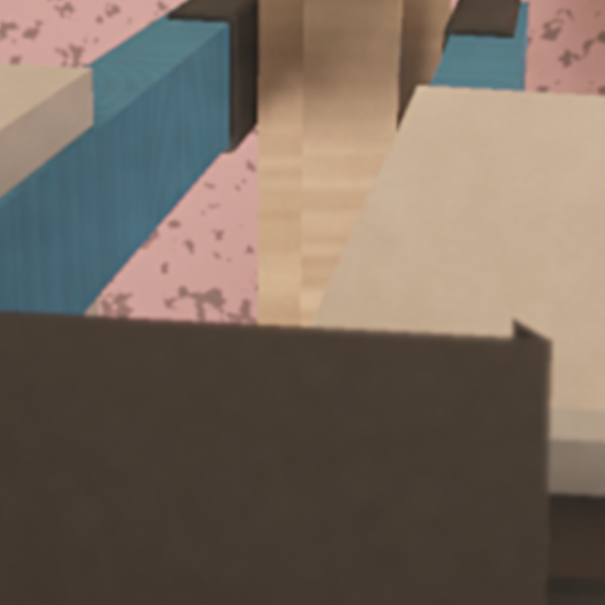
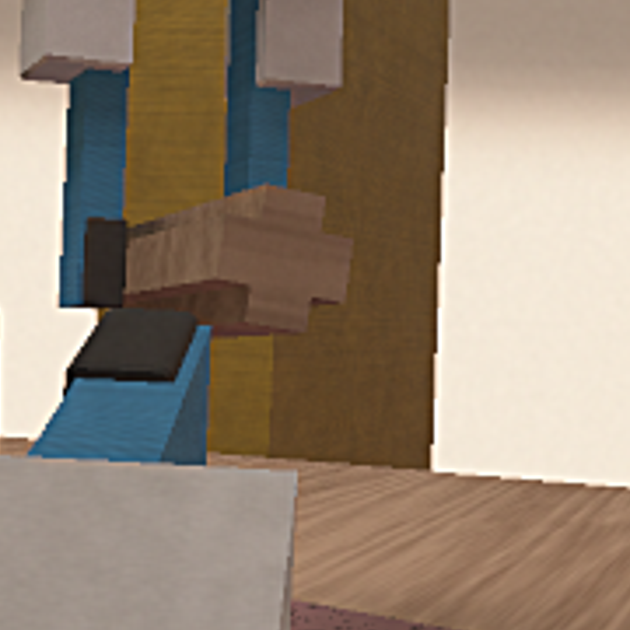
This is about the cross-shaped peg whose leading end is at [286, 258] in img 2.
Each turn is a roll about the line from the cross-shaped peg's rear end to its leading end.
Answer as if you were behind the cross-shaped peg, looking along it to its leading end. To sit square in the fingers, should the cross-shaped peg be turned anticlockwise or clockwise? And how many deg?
Clockwise, 8°
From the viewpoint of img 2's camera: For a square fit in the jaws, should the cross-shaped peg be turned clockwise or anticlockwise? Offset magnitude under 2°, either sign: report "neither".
Anticlockwise
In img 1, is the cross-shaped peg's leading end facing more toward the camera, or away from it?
Away
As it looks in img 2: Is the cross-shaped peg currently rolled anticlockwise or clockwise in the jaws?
Clockwise
